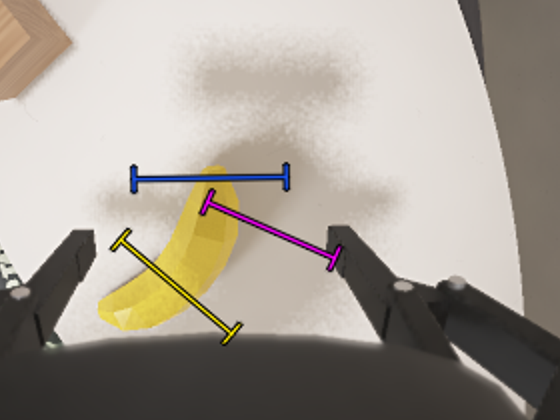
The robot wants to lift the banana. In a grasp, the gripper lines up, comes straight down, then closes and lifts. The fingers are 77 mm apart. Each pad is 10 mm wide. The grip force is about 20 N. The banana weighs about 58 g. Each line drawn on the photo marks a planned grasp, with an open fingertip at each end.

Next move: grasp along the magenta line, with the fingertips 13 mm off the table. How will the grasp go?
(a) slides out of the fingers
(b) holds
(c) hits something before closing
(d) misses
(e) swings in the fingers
c
